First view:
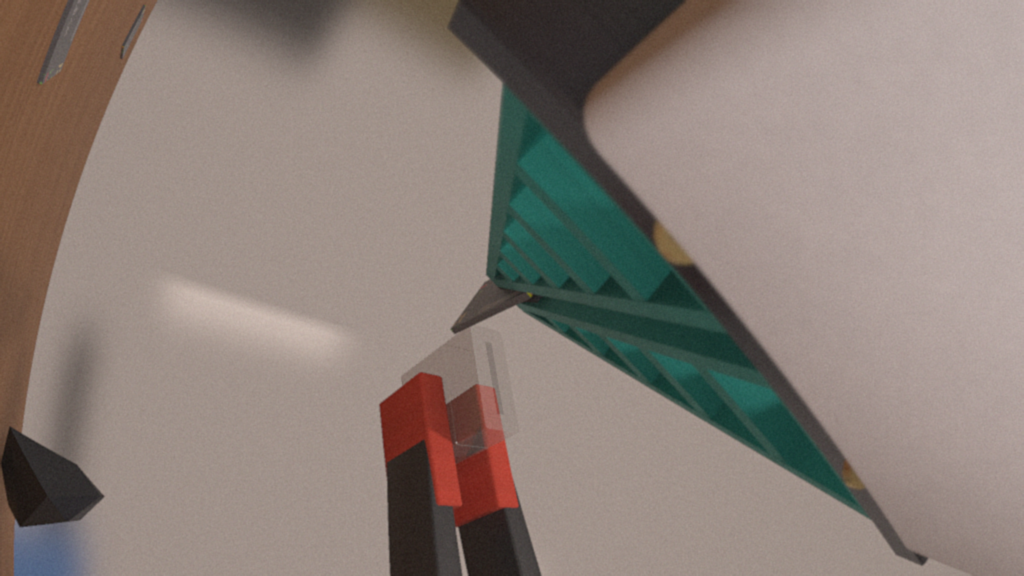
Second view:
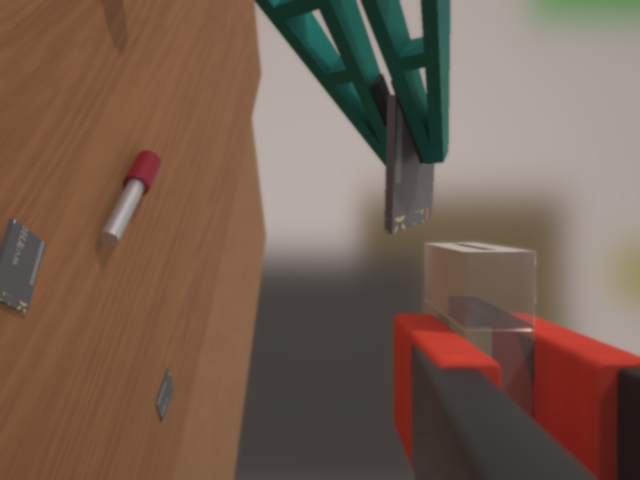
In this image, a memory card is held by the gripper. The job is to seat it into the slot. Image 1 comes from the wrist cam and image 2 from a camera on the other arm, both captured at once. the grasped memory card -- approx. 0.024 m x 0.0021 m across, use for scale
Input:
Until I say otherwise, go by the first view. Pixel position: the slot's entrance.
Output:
(494, 377)
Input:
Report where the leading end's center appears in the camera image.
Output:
(469, 307)
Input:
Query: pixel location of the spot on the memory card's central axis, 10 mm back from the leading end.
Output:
(491, 296)
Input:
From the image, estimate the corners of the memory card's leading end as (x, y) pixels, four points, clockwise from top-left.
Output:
(483, 282), (488, 287), (454, 334), (449, 329)
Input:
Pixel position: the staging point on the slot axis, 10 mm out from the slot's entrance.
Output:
(516, 363)
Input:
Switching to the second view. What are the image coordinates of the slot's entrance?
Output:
(471, 246)
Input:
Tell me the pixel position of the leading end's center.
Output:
(409, 225)
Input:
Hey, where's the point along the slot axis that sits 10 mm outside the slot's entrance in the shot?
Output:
(471, 200)
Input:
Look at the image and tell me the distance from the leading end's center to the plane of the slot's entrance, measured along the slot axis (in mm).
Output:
4.4 mm
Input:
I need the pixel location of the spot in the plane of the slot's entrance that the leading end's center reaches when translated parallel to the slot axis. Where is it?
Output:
(409, 242)
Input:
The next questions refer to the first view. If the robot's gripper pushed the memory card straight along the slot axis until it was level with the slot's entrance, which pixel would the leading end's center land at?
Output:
(460, 314)
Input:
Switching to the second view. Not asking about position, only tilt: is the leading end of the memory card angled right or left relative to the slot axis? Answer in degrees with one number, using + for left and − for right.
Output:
2
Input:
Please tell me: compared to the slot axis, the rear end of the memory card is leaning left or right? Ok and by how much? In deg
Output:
right, 2 deg
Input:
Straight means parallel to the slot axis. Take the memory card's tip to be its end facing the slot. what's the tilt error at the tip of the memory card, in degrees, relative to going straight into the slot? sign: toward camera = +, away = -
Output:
-10°
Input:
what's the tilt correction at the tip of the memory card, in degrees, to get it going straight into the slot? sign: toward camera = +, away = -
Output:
+10°
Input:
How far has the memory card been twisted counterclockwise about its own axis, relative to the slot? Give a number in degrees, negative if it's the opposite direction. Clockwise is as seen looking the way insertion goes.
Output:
-35
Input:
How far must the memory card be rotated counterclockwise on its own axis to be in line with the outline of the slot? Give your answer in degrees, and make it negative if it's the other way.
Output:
35
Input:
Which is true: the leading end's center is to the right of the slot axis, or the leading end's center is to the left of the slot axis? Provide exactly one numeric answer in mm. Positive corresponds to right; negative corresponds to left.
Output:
-14.2
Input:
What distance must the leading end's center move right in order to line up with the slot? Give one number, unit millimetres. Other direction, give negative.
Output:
14.2
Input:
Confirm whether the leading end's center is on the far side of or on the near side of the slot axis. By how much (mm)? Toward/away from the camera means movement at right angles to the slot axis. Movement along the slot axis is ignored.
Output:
far side, 17.2 mm
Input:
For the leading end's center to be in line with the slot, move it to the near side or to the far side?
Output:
near side
